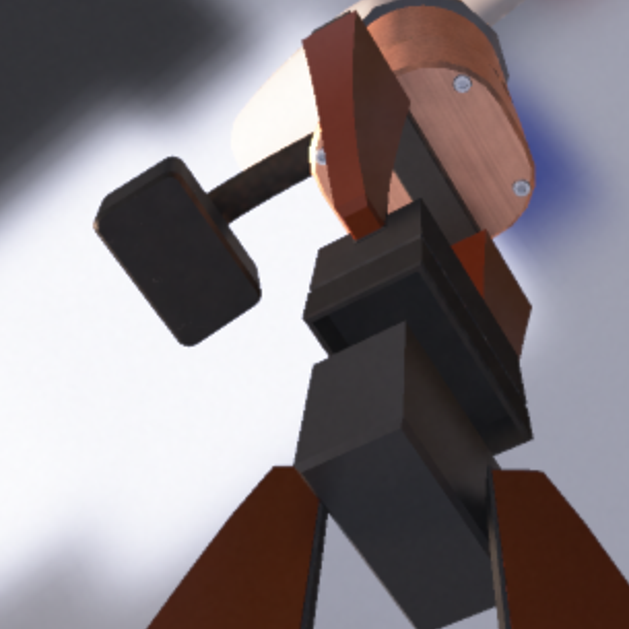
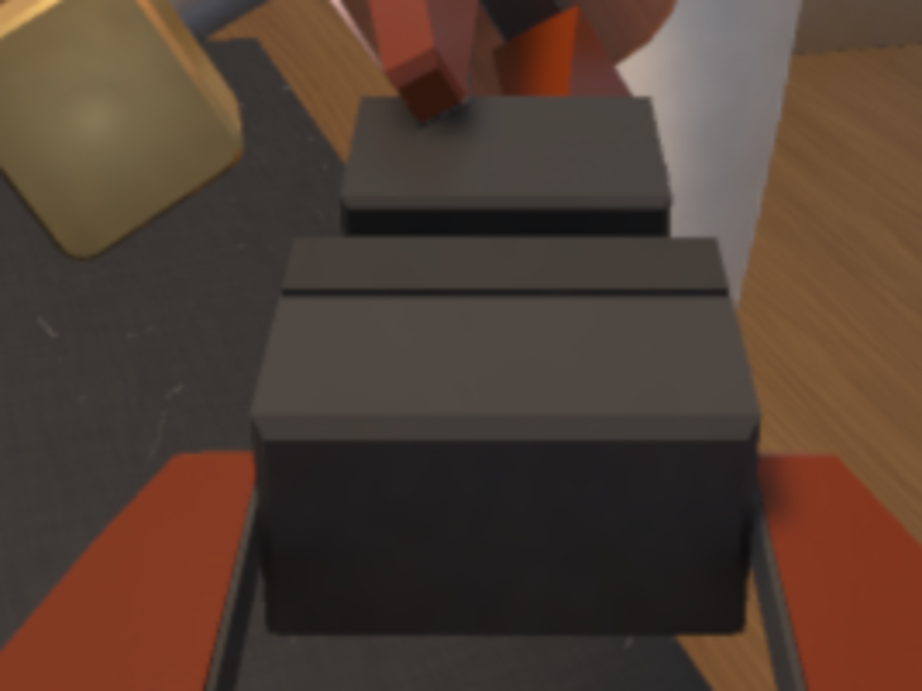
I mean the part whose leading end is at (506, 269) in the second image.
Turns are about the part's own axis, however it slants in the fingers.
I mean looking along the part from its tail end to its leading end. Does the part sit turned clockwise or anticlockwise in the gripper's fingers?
Anticlockwise
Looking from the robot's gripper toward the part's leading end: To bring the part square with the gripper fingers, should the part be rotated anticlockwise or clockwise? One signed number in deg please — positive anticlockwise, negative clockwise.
-30
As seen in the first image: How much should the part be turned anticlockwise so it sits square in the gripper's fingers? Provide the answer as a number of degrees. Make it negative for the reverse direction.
-30
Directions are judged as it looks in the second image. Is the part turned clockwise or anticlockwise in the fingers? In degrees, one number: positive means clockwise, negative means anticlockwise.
30
